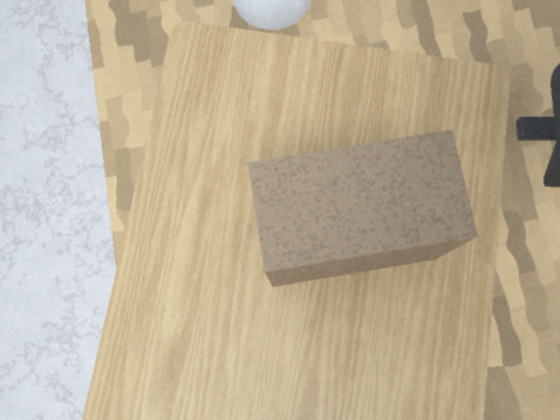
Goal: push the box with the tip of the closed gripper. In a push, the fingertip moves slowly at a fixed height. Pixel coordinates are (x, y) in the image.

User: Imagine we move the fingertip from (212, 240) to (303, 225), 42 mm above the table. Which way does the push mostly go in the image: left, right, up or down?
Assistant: right

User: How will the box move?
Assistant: It slides along with almost no turn.
